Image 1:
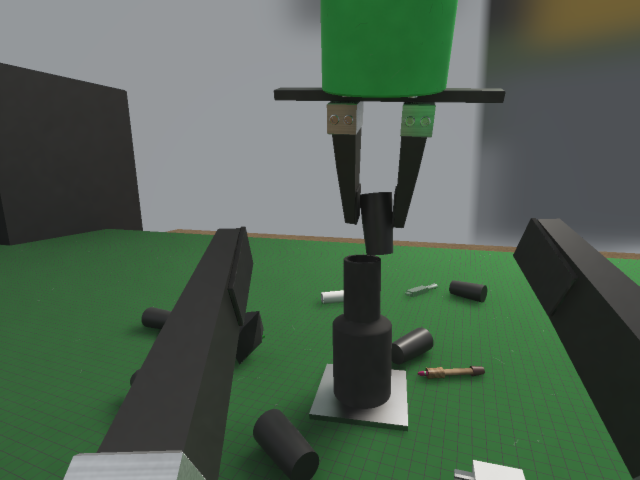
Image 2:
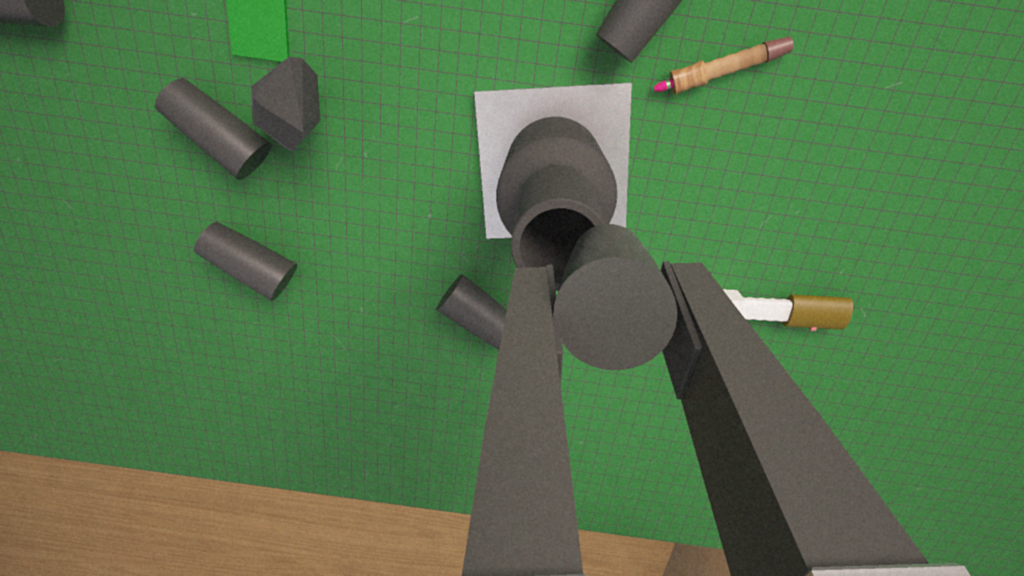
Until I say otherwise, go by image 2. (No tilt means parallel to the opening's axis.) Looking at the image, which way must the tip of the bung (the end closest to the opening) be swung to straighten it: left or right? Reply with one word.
left
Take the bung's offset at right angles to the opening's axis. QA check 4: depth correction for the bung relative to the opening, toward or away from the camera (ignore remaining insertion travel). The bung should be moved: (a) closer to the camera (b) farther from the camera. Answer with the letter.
a
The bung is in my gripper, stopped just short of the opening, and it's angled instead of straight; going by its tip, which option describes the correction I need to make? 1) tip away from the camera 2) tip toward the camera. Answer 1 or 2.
2
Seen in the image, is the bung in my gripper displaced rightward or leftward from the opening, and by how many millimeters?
Rightward, 11.7 mm
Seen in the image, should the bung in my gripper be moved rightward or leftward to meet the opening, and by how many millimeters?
Leftward, 11.7 mm
